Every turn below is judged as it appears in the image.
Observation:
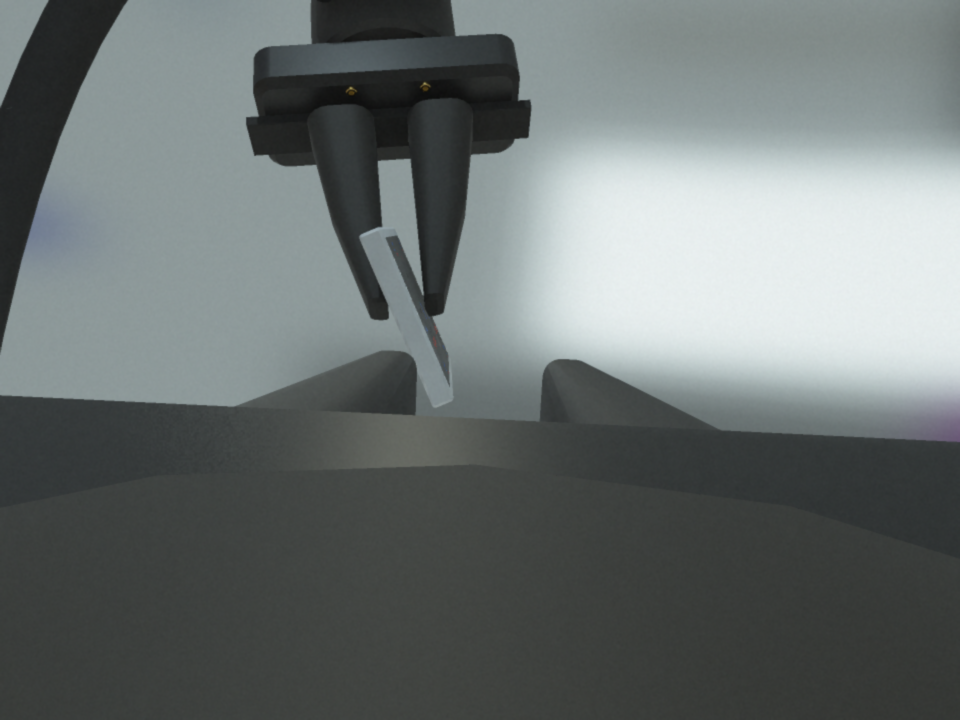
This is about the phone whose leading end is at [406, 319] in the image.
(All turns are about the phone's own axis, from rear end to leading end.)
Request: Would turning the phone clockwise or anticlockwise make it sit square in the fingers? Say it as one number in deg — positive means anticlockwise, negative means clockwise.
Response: -19
